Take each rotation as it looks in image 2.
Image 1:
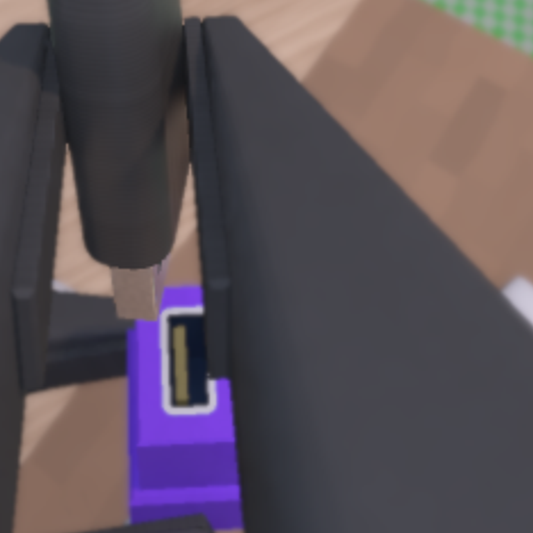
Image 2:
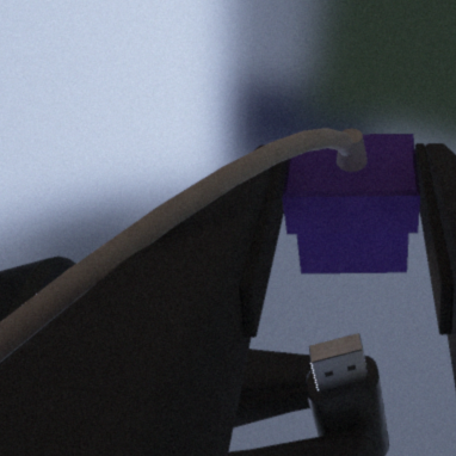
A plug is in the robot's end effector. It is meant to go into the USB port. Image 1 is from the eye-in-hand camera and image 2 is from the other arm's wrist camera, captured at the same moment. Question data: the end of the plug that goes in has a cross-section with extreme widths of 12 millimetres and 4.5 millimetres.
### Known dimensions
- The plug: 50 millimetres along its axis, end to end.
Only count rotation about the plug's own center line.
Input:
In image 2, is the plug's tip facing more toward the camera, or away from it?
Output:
toward

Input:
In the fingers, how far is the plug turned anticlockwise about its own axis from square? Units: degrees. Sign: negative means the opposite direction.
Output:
+12

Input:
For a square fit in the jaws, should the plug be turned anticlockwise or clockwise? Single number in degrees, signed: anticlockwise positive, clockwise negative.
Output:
-12
